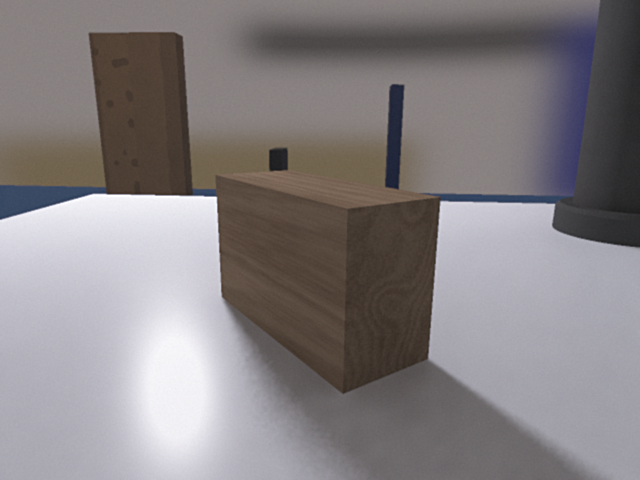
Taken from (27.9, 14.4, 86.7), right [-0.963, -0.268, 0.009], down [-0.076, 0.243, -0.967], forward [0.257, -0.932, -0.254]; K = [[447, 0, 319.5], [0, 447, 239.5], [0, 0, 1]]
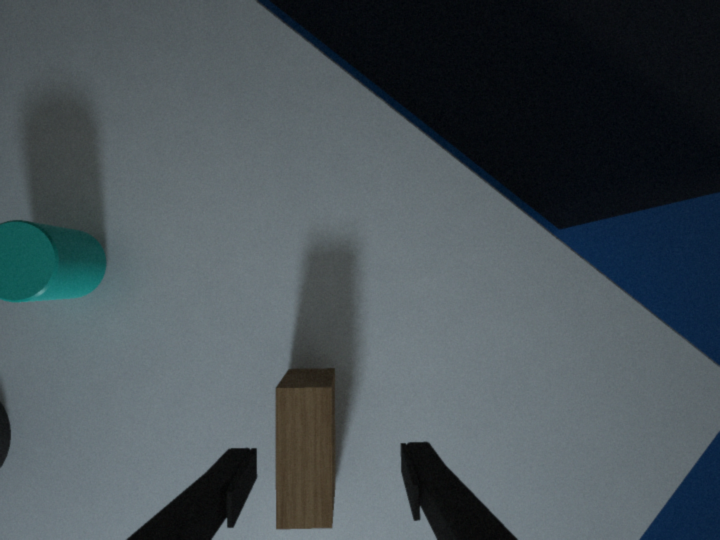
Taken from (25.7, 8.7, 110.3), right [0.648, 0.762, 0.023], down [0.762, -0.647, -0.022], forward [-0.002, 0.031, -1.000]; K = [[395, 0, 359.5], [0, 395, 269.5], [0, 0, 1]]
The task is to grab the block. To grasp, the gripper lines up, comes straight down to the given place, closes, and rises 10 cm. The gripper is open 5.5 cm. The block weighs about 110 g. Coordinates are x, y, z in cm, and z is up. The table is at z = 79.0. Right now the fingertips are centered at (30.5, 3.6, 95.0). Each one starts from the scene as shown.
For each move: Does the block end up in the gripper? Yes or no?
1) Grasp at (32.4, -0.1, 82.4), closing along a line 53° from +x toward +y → Yes
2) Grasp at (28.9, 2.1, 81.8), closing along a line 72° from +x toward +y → No
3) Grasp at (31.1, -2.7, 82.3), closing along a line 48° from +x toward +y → No
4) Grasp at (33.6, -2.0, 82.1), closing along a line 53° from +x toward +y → Yes
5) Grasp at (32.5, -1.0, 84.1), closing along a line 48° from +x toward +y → Yes
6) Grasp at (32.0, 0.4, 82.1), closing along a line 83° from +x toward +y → No
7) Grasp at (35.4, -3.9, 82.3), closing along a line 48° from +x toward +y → Yes
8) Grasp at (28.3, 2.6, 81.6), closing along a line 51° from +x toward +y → No
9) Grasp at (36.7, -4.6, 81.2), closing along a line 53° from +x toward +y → No
